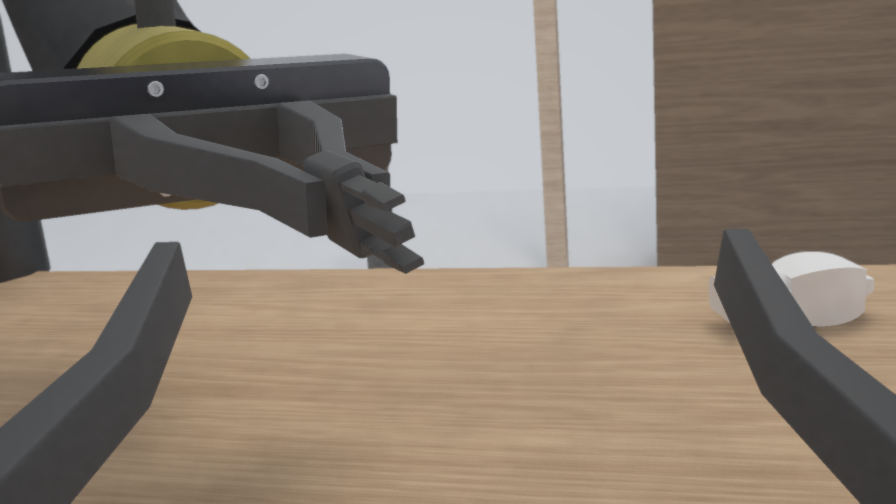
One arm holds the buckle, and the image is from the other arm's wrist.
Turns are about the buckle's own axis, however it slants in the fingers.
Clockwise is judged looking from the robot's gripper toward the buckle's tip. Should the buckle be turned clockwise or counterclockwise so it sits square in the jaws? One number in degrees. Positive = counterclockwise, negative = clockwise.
16
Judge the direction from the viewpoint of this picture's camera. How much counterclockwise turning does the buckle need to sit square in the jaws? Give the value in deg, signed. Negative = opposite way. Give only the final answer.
-16
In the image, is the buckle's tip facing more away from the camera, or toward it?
Toward
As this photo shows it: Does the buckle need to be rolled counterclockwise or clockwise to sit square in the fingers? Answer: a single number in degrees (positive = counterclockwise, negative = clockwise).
-16
